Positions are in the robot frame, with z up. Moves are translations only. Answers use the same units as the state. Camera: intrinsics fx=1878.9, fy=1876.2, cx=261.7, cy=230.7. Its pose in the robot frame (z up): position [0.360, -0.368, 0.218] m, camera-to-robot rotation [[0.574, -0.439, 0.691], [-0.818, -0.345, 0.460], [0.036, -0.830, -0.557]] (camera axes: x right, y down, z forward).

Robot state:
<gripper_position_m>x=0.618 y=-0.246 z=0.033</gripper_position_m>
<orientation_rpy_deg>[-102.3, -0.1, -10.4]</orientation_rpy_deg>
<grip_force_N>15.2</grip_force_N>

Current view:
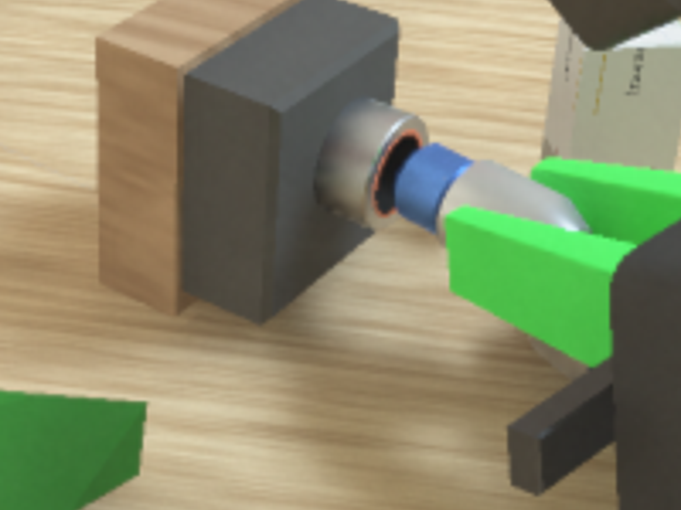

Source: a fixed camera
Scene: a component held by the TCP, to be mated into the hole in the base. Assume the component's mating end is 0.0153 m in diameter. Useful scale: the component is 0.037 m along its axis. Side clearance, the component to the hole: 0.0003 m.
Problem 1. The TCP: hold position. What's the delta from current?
x=0.000 y=0.000 z=0.000
